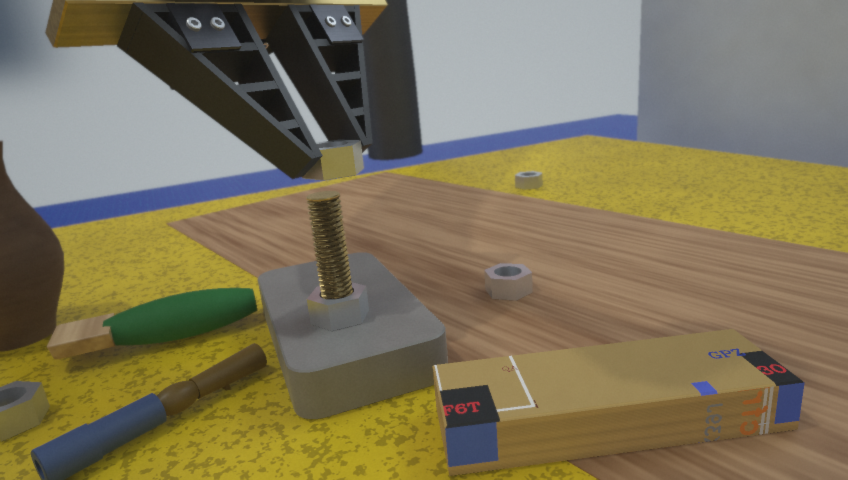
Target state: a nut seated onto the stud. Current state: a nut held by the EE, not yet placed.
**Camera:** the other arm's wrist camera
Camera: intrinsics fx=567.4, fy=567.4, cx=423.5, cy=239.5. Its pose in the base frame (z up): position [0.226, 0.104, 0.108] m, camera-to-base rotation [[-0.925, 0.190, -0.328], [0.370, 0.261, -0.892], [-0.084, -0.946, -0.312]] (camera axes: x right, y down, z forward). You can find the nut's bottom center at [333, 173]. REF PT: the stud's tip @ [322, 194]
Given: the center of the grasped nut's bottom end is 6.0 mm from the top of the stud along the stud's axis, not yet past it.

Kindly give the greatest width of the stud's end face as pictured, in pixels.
34 px

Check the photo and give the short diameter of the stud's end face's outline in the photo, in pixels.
7 px

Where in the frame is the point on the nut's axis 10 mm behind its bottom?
[329, 145]

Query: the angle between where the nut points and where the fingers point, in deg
33 degrees

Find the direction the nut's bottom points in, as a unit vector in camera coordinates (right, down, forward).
[0.08, 0.95, 0.31]

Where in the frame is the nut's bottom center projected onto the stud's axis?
[320, 177]

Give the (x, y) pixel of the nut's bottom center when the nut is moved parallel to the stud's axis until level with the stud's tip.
[335, 190]

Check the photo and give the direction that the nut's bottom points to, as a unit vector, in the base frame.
[0.00, 0.00, -1.00]

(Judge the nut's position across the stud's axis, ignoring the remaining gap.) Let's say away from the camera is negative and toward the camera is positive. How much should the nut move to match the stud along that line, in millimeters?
+4 mm

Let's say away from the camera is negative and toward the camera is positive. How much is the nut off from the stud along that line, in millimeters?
-4 mm

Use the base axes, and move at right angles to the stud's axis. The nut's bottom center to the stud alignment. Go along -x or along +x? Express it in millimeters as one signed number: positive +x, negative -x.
5

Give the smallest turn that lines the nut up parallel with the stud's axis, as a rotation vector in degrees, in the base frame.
[0, 0, 0]

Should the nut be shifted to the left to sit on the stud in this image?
Yes

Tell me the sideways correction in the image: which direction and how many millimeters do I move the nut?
Left, 5 mm
